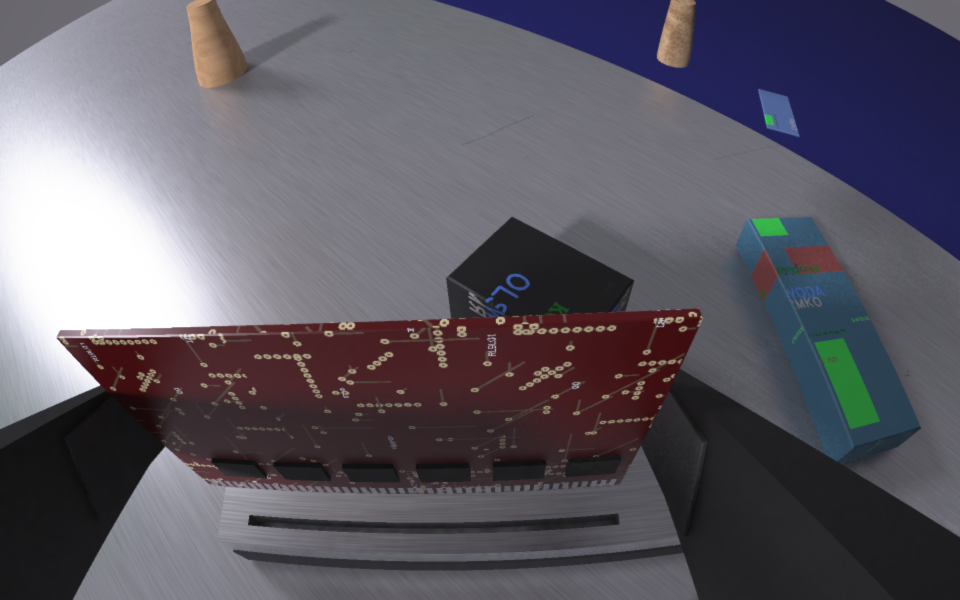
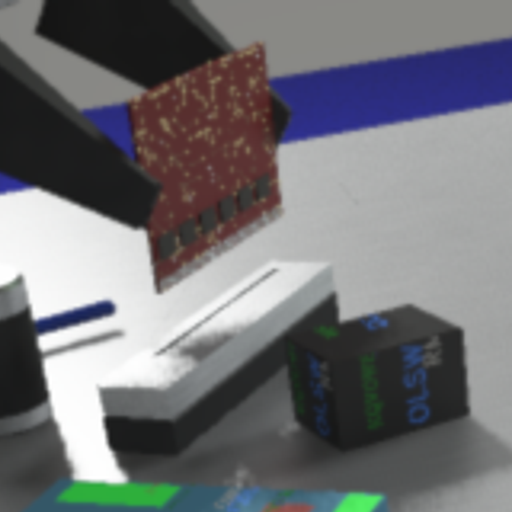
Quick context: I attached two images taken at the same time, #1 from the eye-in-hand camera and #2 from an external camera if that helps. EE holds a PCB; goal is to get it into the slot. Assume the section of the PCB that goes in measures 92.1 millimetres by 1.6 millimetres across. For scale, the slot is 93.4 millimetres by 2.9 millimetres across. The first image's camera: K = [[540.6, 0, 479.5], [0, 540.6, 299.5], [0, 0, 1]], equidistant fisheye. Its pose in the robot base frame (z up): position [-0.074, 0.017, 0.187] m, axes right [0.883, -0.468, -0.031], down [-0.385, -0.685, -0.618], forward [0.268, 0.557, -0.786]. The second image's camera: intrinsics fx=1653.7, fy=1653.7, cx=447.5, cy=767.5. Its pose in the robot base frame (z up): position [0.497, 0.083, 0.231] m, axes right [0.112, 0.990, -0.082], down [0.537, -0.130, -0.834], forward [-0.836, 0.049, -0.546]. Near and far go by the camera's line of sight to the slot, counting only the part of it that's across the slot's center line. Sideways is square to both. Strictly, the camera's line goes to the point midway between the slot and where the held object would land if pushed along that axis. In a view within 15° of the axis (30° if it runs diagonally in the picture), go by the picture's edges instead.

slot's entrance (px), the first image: (426, 528)
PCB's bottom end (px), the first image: (403, 490)
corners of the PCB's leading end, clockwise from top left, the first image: (220, 479), (608, 478), (609, 485), (219, 486)
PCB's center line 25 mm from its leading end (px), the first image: (380, 442)
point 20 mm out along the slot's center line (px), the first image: (415, 505)
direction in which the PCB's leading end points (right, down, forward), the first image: [0.04, 0.64, 0.77]
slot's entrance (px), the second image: (219, 310)
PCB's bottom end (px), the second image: (223, 252)
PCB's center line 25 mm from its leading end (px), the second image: (213, 176)
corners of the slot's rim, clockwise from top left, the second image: (151, 355), (271, 269), (279, 269), (159, 356)
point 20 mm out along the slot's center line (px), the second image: (209, 251)
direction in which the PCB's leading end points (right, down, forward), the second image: [0.06, 0.83, 0.55]
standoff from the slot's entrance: 18.9 mm
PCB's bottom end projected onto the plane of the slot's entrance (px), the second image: (232, 307)
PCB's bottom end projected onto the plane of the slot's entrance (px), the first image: (415, 514)
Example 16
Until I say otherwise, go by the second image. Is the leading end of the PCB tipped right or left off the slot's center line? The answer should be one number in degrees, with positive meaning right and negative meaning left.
-1
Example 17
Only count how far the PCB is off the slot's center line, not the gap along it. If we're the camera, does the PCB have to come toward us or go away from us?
toward us
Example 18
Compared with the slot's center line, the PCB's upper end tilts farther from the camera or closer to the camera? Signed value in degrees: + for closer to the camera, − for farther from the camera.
0
